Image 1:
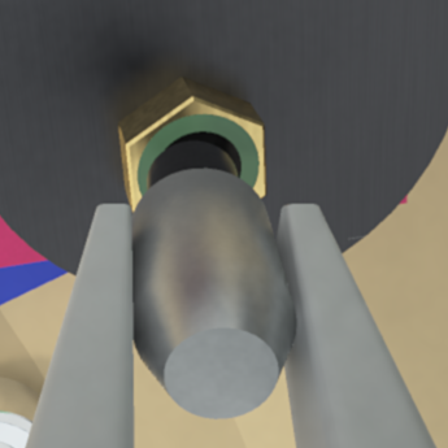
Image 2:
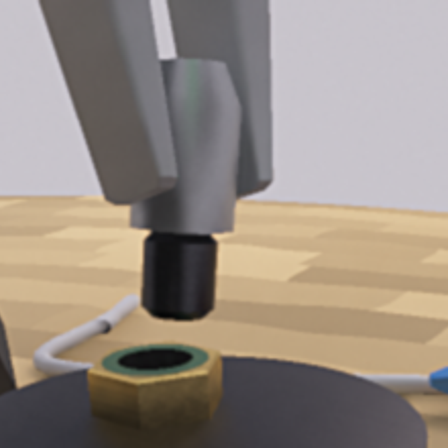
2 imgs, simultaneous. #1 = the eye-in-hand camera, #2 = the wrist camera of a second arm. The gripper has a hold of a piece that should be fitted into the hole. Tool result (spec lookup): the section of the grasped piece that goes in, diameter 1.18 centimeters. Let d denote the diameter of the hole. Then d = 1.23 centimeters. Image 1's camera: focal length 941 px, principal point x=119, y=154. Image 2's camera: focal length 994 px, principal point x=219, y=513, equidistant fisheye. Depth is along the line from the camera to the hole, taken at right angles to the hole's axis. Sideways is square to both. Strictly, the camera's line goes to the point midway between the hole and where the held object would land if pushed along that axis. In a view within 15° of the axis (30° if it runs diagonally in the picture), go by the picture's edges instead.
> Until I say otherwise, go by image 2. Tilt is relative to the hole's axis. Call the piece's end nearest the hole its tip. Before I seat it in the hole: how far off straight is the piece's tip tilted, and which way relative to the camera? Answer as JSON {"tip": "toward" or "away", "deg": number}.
{"tip": "toward", "deg": 5}

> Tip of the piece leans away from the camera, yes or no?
No

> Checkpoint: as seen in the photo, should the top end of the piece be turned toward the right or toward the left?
left

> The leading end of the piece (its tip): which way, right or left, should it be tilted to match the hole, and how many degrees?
Right, 6°

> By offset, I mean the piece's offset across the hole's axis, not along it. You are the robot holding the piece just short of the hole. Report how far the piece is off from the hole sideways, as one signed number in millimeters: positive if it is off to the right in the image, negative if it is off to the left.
+3.9 mm

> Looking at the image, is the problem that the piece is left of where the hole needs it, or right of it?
It's right of it.
